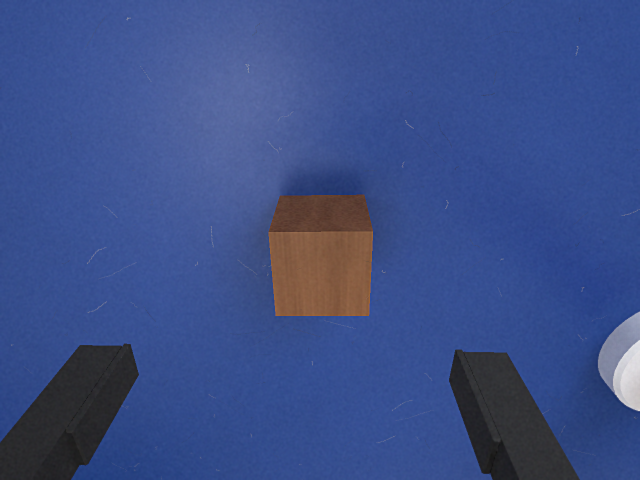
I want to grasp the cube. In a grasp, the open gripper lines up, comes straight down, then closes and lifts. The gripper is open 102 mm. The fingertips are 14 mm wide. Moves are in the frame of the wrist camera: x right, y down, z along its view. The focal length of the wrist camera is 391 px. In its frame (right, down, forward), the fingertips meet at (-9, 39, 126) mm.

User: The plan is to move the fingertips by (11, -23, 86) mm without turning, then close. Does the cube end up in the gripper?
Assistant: Yes.

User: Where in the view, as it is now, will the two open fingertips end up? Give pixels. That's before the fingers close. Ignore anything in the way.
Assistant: (231, 268) and (418, 271)

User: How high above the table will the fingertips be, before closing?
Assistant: 36 mm
